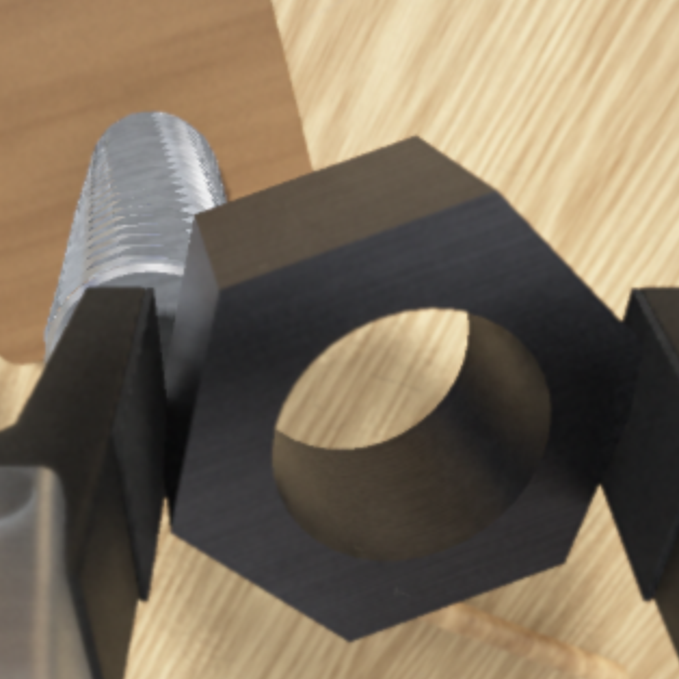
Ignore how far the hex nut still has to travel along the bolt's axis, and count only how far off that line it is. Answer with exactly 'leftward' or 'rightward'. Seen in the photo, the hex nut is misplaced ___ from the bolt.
rightward
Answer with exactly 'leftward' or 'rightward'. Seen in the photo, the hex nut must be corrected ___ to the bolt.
leftward
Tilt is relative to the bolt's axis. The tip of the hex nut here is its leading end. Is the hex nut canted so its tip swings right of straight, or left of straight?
Left
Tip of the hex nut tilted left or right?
Left
